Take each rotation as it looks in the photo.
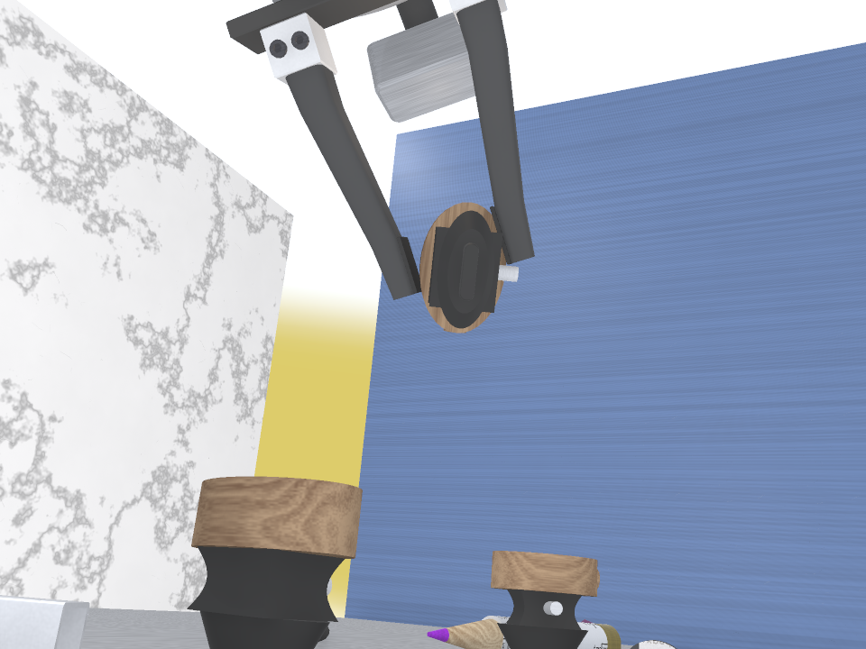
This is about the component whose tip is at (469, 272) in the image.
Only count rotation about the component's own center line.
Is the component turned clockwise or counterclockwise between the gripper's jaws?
Clockwise
